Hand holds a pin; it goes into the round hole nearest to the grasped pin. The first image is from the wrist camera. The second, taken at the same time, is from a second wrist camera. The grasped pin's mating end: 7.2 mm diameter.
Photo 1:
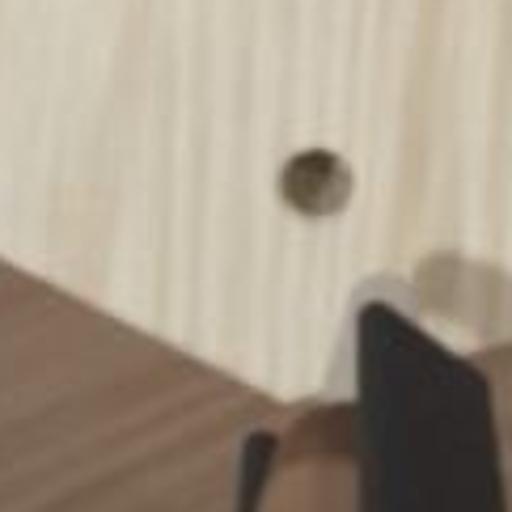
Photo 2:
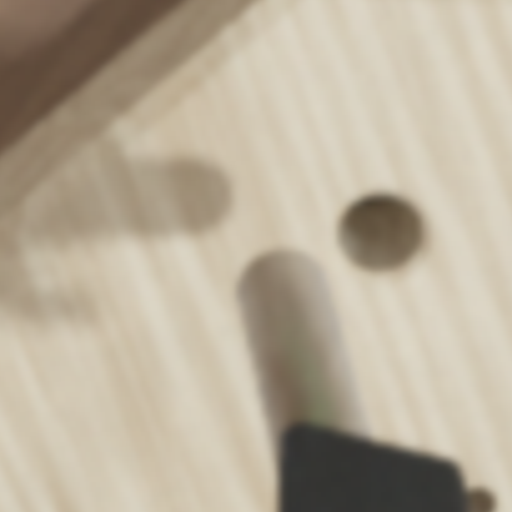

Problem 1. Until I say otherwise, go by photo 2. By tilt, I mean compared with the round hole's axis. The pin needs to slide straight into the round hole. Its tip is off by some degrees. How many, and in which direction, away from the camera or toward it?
5 degrees, toward the camera.
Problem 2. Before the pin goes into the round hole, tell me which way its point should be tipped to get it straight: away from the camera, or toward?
Away
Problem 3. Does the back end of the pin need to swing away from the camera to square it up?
No
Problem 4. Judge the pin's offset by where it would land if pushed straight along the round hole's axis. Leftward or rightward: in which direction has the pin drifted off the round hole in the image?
Leftward
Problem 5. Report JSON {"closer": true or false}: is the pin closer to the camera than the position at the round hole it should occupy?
{"closer": true}
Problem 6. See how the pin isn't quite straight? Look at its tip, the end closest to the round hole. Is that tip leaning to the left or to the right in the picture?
Left
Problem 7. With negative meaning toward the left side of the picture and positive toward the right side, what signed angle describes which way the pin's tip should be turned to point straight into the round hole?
+5°
